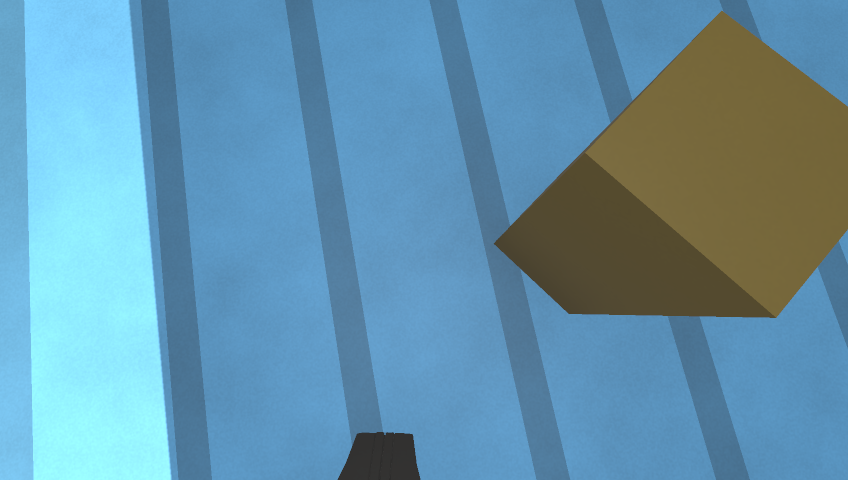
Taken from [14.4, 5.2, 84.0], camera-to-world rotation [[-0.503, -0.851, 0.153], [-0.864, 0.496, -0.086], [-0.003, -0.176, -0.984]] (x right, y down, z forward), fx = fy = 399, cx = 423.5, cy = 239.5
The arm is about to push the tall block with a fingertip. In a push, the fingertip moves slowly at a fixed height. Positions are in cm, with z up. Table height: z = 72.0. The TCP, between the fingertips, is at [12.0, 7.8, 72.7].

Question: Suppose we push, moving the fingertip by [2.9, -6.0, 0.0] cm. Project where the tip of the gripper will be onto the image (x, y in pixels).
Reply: [518, 233]

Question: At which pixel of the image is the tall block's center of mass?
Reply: [617, 216]

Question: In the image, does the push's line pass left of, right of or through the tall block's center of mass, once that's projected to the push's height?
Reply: Left of it

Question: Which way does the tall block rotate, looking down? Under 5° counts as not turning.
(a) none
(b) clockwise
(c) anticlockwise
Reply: b
